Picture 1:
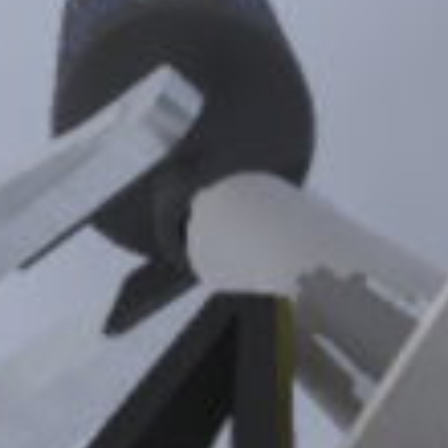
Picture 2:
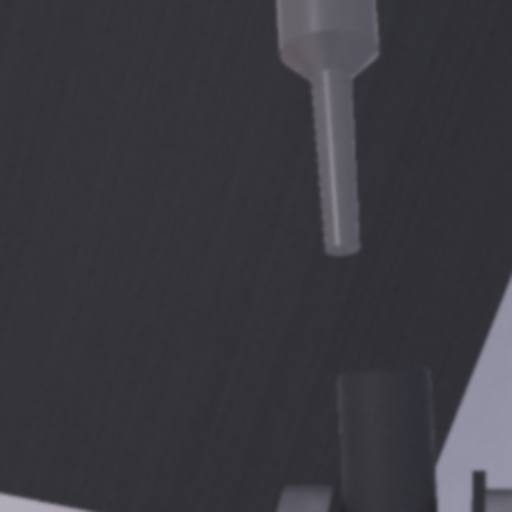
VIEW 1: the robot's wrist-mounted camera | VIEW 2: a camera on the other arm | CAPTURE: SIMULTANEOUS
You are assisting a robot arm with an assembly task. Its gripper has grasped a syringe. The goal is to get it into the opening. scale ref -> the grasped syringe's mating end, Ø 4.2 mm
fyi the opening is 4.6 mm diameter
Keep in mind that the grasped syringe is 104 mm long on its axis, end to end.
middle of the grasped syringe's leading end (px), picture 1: (210, 205)
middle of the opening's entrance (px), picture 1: (200, 230)
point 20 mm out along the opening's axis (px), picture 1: (211, 296)
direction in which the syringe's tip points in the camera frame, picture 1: [-0.15, -0.16, 0.98]
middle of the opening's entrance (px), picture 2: (383, 370)
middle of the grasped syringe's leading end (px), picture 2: (342, 250)
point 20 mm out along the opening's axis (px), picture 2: (373, 165)
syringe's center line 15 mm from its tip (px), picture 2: (333, 114)
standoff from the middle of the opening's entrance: 12.5 mm
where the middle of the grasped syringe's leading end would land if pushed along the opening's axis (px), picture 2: (347, 375)
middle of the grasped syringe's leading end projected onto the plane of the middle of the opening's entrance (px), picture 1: (203, 169)

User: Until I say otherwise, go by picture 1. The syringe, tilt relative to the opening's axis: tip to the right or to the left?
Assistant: left

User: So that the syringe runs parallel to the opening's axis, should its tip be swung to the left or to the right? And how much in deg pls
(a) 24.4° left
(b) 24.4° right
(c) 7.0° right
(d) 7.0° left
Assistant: c

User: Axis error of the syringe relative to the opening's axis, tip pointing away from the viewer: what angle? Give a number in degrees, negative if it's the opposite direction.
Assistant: +8.4

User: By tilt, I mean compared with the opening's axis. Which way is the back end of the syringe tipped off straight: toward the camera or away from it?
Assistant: The back end is tipped toward the camera.

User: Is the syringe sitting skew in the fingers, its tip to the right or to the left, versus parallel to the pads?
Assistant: left

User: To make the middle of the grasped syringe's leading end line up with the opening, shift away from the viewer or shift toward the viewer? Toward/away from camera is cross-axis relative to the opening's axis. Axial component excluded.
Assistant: away

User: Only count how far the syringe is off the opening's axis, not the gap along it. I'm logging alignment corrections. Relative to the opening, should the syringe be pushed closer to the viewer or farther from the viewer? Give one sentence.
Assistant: It should be pushed farther from the viewer.

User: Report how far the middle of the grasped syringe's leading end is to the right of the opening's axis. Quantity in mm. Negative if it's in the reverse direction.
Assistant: +1.4

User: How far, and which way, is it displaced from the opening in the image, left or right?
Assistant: 1.4 mm right

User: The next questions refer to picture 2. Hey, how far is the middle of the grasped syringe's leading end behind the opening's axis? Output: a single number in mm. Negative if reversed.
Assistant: +5.2
